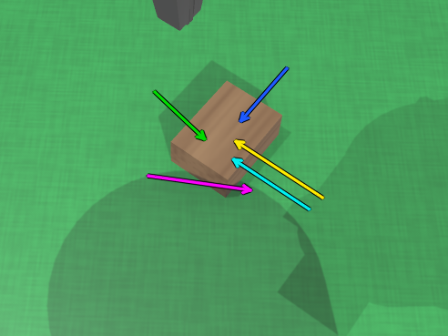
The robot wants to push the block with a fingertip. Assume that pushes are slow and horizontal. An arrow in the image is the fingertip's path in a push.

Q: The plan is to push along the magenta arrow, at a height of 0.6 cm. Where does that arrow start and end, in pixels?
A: From (148, 175) to (250, 190)

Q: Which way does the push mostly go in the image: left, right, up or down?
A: right

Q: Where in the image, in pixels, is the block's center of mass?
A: (226, 138)

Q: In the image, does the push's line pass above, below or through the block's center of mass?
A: Below it

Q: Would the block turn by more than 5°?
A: Yes
